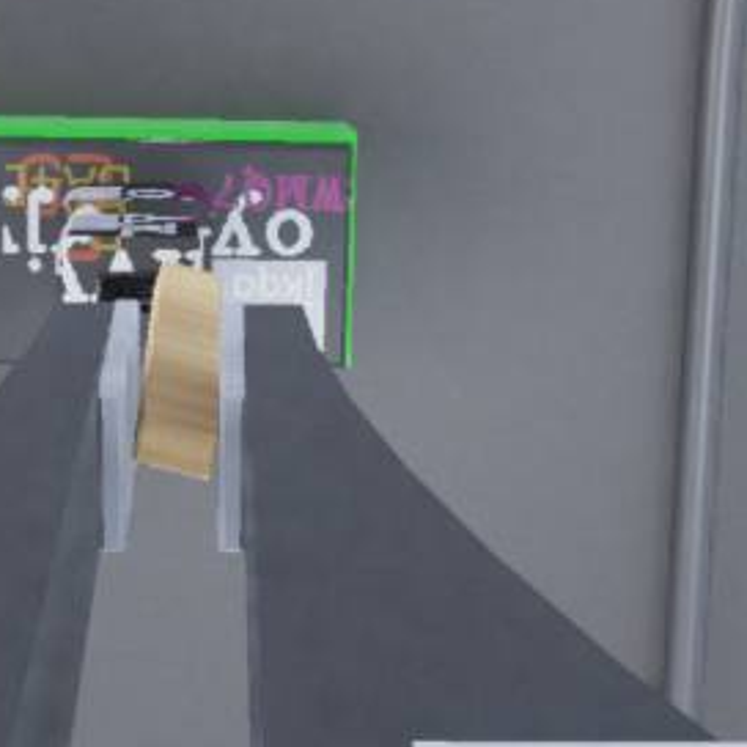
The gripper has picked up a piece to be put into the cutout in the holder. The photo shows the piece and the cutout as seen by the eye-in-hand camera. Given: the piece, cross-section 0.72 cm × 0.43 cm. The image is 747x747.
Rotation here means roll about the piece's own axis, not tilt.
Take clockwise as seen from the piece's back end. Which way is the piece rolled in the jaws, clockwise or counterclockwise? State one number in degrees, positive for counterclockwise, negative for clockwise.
-15
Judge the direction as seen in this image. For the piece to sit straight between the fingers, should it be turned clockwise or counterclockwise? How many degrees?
15° counterclockwise
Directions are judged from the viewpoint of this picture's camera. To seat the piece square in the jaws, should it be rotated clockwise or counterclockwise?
Counterclockwise
